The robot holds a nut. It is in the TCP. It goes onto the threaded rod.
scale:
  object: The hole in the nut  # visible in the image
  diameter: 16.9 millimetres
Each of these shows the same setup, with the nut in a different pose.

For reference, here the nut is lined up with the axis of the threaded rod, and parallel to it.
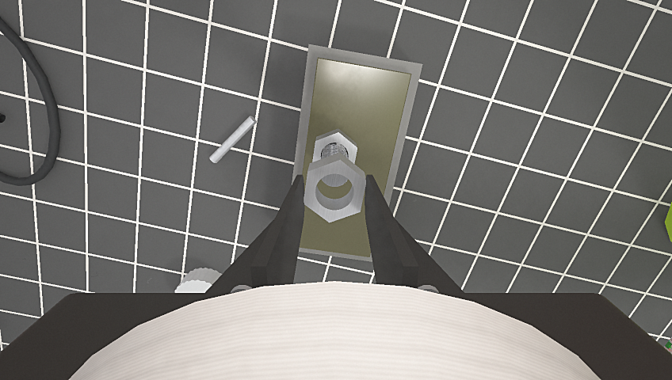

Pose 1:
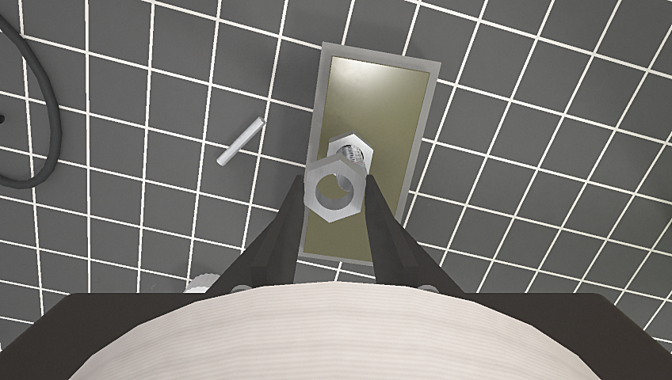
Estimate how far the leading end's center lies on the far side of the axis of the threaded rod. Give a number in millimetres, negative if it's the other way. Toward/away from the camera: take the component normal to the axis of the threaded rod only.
0
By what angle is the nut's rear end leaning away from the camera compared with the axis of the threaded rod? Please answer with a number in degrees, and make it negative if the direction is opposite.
0

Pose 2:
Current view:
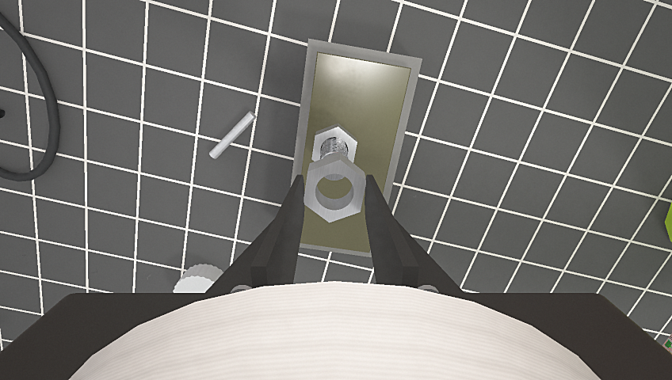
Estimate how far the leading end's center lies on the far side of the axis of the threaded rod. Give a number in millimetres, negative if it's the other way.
3
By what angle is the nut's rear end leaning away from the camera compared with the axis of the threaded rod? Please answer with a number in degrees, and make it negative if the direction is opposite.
0

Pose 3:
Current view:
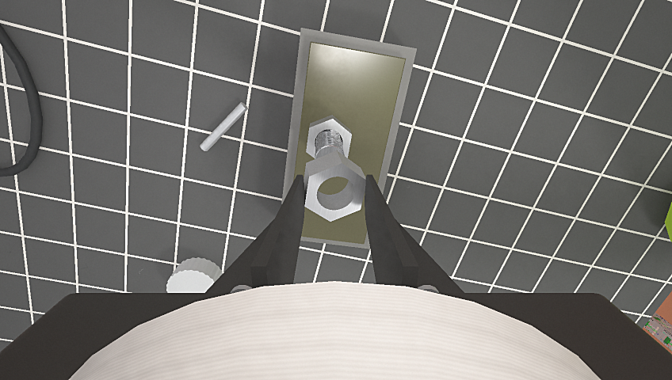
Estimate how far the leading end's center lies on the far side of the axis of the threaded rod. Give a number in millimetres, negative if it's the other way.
4
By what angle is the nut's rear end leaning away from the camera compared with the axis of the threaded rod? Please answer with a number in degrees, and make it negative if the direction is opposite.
9

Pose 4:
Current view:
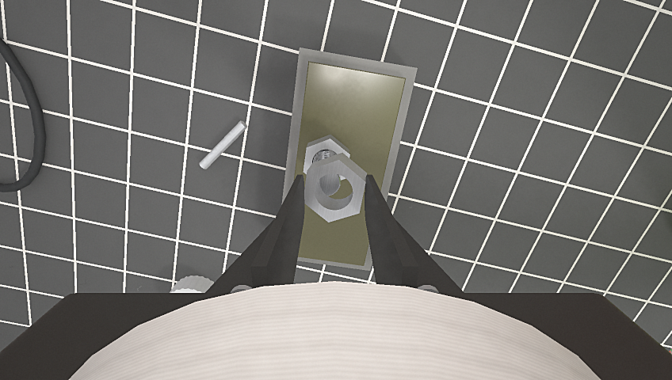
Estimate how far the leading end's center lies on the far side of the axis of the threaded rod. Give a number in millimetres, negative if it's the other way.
-2
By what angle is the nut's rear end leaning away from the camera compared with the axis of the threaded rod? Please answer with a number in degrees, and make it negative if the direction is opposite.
0

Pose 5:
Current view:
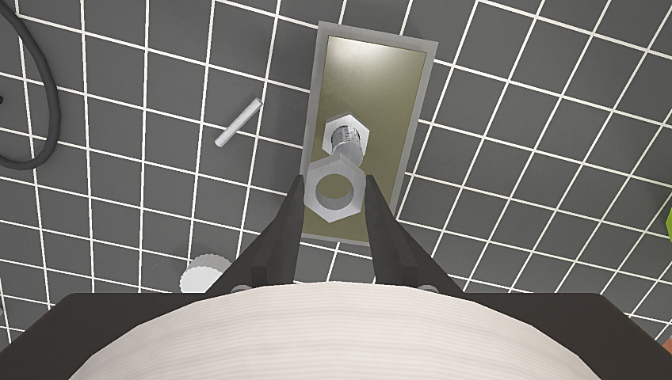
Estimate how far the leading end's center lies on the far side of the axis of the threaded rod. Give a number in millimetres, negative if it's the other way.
9
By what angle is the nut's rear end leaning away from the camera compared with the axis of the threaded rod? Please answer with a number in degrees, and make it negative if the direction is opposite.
-2
